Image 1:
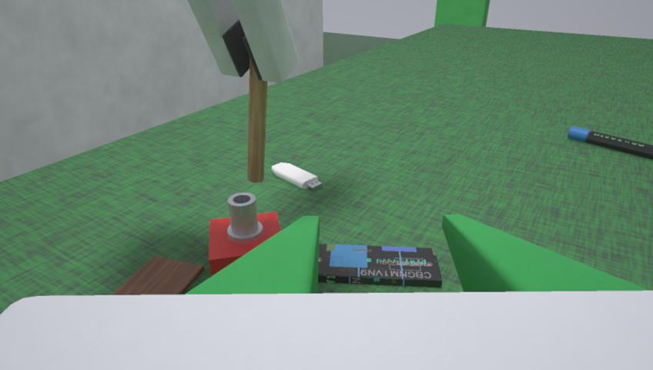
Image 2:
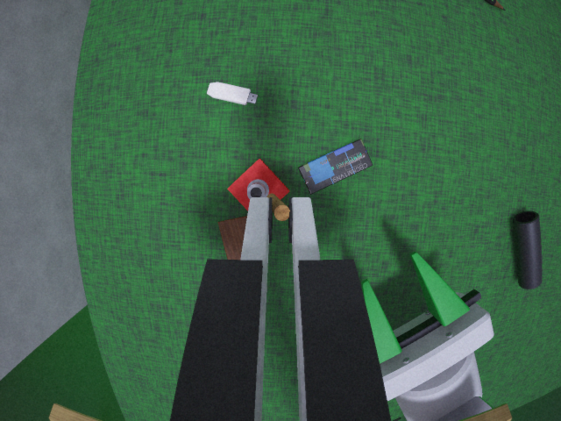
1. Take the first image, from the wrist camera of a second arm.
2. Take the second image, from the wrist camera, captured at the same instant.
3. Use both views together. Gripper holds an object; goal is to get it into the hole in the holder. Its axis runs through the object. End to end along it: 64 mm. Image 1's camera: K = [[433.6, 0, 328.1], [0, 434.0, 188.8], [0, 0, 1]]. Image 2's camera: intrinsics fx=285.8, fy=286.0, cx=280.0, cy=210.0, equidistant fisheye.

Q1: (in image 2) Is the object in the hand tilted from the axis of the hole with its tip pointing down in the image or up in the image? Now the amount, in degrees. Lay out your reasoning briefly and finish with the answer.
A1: Tip at x=271, y=198
50 mm back along its center line: x=279, y=208
If it were straight, that would be at x=268, y=212
The difference has a component of 3.7 px up in the image
At about 2.0 px/mm, that's 3.7 / 2.0 = 1.8 mm
Its rear end leans asin(1.8 / 50) = 2° that way, so its tip points down in the image
Answer: down, 2°
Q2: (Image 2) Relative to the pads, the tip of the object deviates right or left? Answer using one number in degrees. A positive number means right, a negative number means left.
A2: -6
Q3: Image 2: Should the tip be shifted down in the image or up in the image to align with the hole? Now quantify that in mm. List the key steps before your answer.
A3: Tip at x=271, y=198, hole at x=256, y=193
Gap along the axis ≈ 14.6 mm
Pushed straight in, it lands at x=272, y=196
Its miss has a component of 3.1 px down in the image
Scale that way ≈ 1.39 px/mm
Offset = 3.1 / 1.39 = 2.2 mm
Answer: up, 2.2 mm
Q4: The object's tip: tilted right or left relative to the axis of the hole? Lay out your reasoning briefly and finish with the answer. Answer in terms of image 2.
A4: Tip at x=271, y=198
50 mm back along its center line: x=279, y=208
If it were straight, that would be at x=268, y=212
The difference has a component of 10.7 px right
At about 2.03 px/mm, that's 10.7 / 2.03 = 5.3 mm
Its rear end leans asin(5.3 / 50) = 6° that way, so its tip points left
Answer: left
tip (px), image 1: x=255, y=178
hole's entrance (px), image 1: x=241, y=199
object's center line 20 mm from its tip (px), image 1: x=256, y=137
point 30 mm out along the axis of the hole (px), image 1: x=235, y=139
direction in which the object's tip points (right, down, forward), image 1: [-0.11, 0.87, 0.49]
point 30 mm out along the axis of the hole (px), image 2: x=251, y=198
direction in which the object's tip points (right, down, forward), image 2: [-0.11, -0.14, 0.98]
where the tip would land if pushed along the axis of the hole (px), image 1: x=258, y=207
